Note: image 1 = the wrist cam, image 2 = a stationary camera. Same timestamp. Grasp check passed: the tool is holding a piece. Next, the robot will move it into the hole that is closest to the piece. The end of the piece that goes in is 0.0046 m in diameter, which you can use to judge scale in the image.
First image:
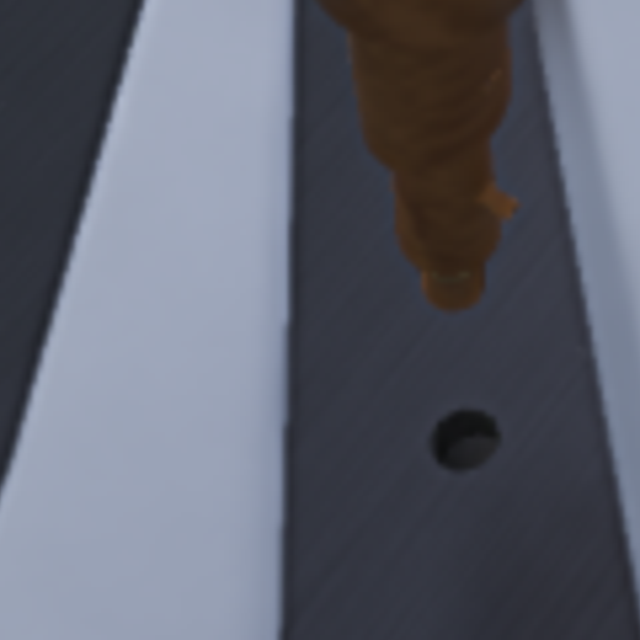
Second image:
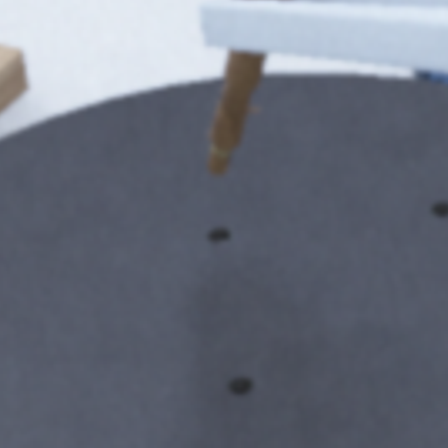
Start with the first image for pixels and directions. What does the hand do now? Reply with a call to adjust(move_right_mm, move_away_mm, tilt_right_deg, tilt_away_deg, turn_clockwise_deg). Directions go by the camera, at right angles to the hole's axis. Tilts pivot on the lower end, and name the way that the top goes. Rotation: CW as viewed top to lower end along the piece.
adjust(-3.3, -1.2, -6, 15, 0)
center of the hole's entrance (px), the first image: (464, 439)
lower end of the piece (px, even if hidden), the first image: (454, 287)
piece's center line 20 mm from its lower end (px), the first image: (441, 157)
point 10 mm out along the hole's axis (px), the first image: (434, 364)
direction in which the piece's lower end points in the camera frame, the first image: [0.07, 0.55, 0.83]
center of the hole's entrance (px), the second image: (219, 235)
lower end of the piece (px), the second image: (216, 170)
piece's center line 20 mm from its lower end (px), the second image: (234, 102)
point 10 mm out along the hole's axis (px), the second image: (215, 200)
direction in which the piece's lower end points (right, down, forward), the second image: [-0.31, 0.73, 0.61]
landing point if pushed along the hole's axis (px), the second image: (222, 225)
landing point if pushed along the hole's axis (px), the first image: (500, 411)
